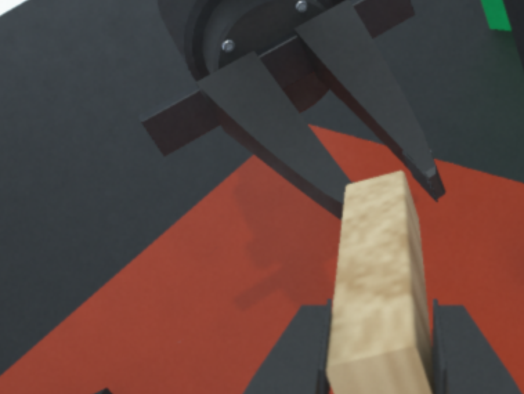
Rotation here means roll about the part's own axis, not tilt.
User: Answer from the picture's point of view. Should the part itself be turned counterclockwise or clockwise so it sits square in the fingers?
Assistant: Clockwise
